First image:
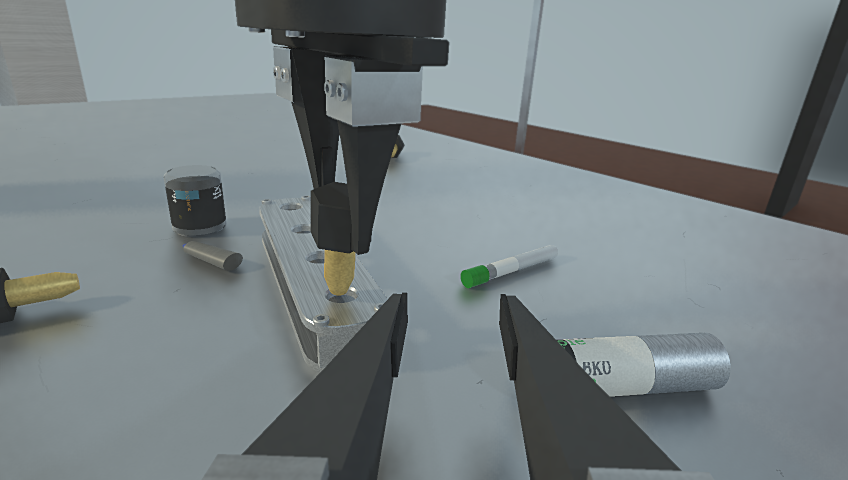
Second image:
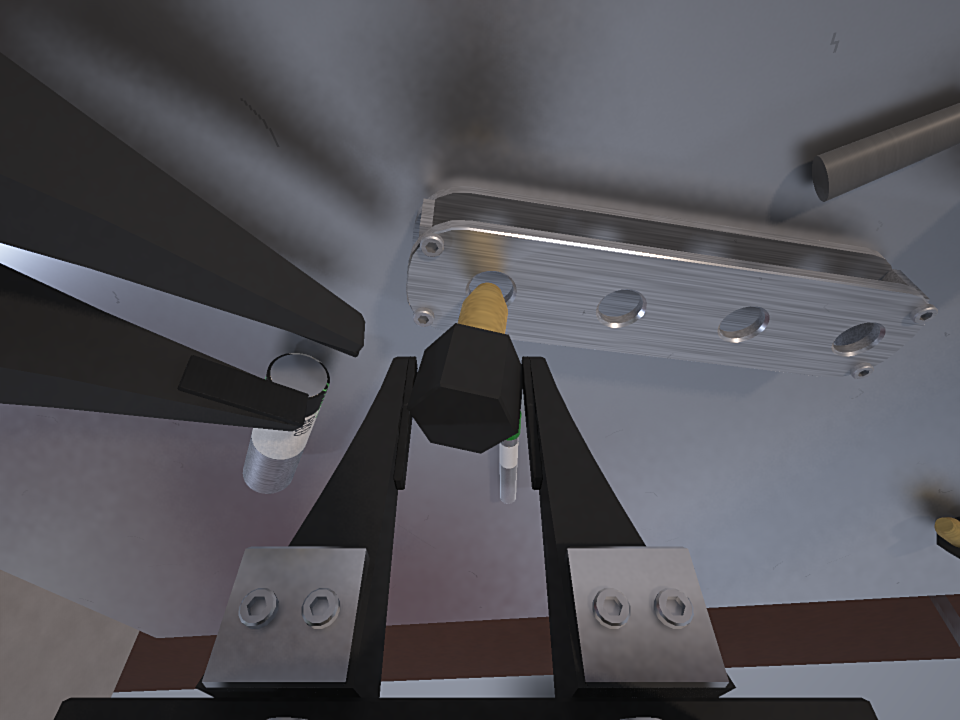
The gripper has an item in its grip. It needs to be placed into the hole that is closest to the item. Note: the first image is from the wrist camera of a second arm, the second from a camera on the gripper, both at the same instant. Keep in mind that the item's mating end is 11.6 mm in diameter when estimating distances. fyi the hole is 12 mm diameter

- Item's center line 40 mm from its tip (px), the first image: (342, 199)

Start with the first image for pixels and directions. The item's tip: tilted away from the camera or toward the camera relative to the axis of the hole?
Away

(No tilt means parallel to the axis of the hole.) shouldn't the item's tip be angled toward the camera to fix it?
yes

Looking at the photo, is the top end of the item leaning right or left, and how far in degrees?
Right, 3°

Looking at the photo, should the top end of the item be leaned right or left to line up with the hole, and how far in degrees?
Left, 3°
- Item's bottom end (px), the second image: (488, 293)
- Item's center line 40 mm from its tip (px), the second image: (463, 414)
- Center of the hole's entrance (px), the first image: (341, 294)
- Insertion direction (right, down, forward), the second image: [0.00, -0.72, 0.69]
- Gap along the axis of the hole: 2.8 mm

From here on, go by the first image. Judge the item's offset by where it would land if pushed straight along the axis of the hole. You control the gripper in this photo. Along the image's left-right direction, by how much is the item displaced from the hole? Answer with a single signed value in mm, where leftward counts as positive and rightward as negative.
+1.2 mm
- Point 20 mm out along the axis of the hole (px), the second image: (493, 344)
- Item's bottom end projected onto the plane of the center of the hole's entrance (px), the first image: (338, 296)
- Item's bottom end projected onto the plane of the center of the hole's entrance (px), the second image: (488, 287)
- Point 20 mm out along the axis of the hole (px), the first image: (340, 248)

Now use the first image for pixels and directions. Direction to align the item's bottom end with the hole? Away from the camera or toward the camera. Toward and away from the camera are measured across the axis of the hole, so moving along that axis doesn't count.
Away
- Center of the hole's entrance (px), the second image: (491, 292)
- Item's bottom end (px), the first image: (338, 290)
